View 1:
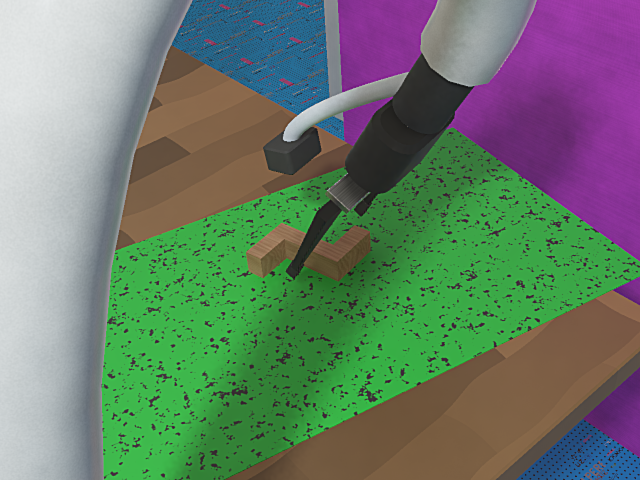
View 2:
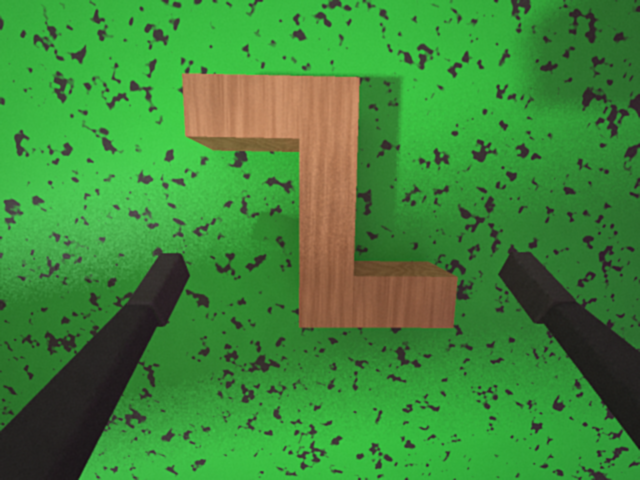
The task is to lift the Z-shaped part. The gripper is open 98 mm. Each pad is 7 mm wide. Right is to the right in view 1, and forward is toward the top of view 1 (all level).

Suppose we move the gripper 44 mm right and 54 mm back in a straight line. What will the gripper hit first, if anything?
Nothing
